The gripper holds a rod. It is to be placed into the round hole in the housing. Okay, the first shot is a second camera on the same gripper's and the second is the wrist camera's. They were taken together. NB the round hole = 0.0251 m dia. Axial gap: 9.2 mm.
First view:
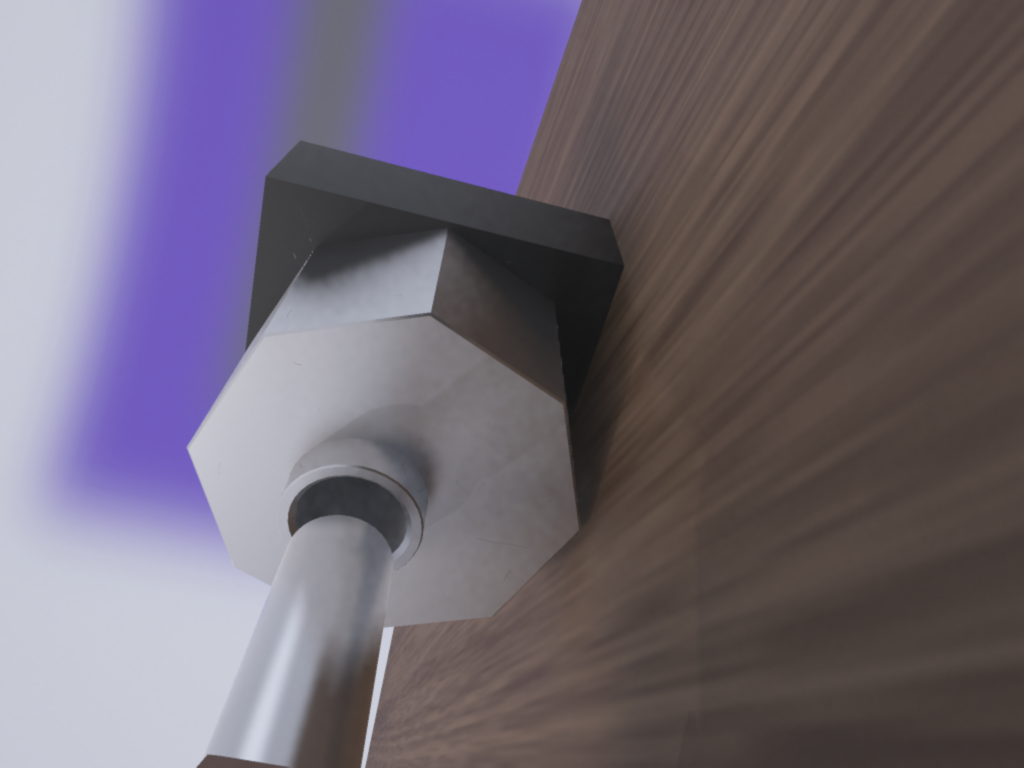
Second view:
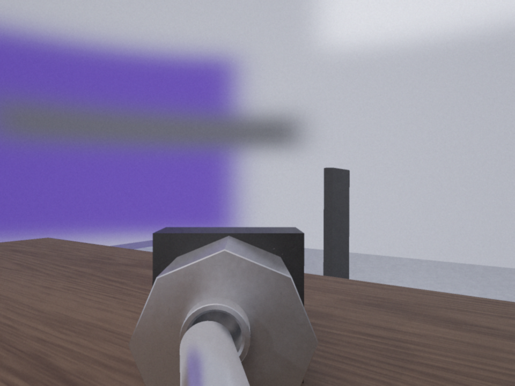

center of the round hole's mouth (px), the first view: (350, 525)
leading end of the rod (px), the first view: (339, 562)
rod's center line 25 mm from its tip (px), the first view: (319, 634)
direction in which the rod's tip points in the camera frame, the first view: [-0.05, -0.33, 0.94]
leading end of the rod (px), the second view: (206, 347)
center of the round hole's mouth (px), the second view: (214, 339)
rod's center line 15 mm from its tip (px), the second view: (209, 363)
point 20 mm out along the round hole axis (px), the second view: (211, 359)
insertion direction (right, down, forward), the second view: [-0.04, -0.01, 1.00]
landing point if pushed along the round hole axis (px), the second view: (208, 338)
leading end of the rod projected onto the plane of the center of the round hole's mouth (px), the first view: (346, 535)
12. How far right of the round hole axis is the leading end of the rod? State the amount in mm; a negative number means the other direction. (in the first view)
-0.1
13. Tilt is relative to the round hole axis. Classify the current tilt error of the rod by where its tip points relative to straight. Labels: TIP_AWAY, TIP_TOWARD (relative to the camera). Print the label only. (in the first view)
TIP_AWAY
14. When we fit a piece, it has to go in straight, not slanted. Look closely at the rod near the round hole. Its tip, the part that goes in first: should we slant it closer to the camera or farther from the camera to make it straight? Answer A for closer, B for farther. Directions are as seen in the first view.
A
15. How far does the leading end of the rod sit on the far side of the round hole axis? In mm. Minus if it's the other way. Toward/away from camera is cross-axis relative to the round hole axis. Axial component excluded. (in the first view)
2.8
